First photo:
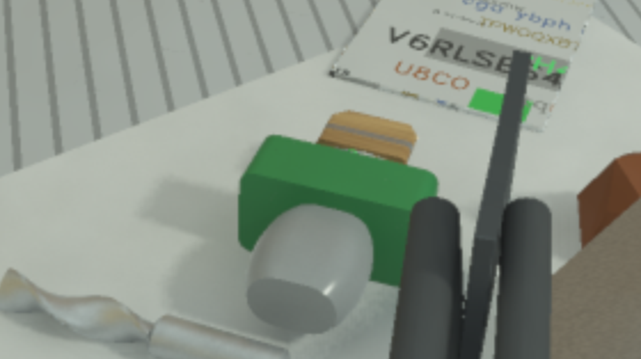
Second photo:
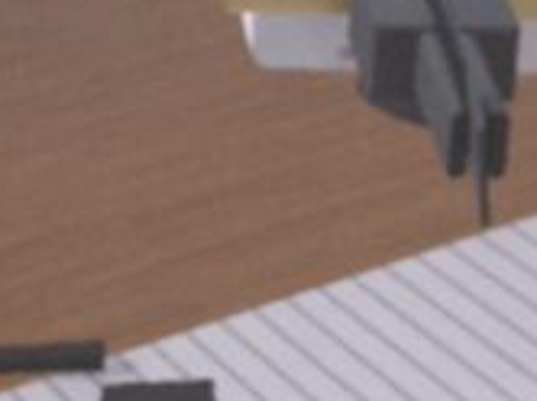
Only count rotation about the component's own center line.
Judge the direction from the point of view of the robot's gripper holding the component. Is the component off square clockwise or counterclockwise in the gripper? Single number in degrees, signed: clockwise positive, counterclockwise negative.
7
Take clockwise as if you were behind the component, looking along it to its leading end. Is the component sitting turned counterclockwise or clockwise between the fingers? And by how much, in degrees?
7 degrees clockwise
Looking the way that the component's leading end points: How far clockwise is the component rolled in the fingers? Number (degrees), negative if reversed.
7
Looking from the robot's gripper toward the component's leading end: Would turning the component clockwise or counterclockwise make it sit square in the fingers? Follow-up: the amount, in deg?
7 degrees counterclockwise
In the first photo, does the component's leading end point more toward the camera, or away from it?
Away
